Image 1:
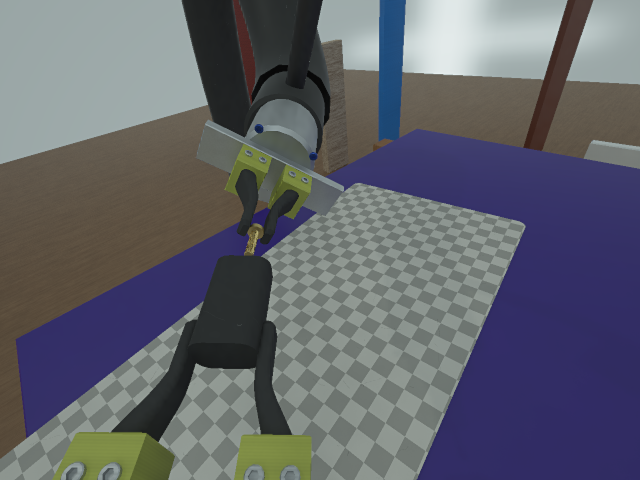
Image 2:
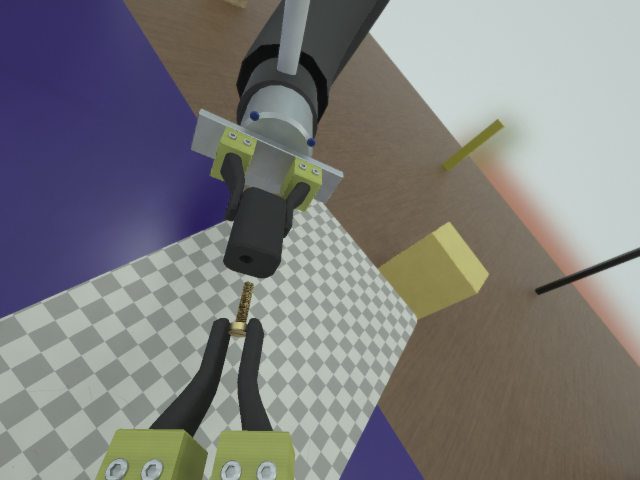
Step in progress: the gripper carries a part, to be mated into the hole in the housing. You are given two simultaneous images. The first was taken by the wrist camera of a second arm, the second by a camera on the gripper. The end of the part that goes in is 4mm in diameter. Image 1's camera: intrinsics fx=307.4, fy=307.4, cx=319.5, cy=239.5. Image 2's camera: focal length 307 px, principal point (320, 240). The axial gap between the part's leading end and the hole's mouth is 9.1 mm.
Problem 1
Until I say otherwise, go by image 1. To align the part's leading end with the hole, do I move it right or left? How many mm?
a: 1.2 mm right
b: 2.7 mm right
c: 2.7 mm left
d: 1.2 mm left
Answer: b
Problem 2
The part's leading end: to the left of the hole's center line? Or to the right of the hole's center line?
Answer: Left
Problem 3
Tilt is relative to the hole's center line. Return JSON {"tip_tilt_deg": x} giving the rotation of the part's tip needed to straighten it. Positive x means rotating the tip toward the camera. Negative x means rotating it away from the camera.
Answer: {"tip_tilt_deg": -7}
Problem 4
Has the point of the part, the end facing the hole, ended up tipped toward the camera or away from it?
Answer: Toward the camera
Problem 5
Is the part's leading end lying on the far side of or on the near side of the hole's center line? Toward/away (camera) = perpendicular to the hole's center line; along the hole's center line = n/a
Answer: Far side
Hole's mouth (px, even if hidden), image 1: (252, 268)
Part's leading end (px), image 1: (248, 255)
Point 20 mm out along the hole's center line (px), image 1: (259, 234)
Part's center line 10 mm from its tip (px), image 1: (252, 241)
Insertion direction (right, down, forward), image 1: [-0.01, 0.69, -0.72]
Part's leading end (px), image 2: (249, 284)
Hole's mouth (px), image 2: (245, 260)
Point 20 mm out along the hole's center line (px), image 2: (236, 303)
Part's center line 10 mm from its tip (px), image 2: (243, 307)
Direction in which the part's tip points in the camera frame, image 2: [0.05, -0.78, 0.62]
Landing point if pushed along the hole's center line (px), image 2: (252, 266)
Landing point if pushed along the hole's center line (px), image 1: (244, 271)
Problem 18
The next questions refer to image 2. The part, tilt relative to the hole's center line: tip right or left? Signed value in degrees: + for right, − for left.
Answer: 1
